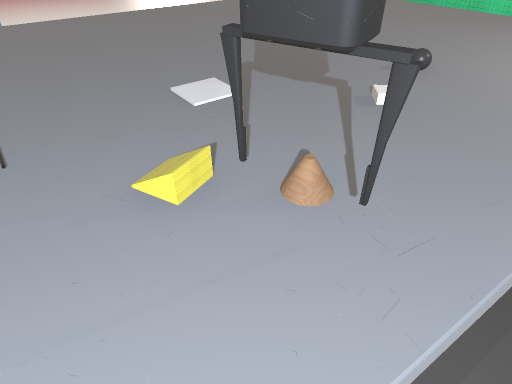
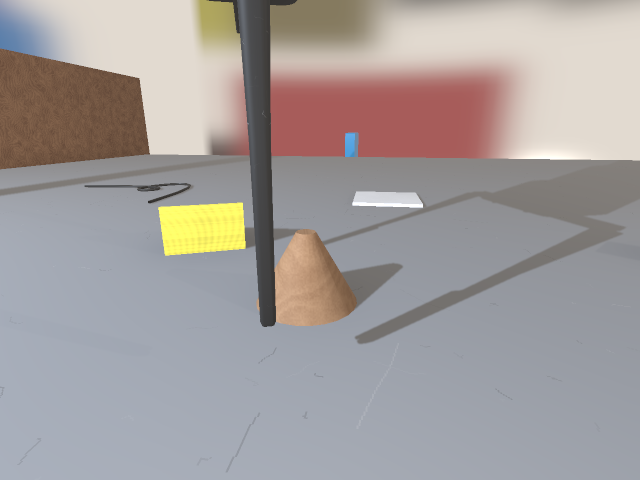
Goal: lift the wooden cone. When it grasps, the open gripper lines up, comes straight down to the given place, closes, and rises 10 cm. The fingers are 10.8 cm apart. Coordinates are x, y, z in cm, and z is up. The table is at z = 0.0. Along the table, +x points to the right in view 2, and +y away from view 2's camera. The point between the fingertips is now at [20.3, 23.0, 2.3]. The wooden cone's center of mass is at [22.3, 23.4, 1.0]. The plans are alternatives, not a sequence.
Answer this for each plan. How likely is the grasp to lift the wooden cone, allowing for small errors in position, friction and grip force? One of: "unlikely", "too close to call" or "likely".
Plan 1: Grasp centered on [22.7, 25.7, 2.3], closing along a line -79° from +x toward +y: unlikely
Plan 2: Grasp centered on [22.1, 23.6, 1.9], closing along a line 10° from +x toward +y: too close to call
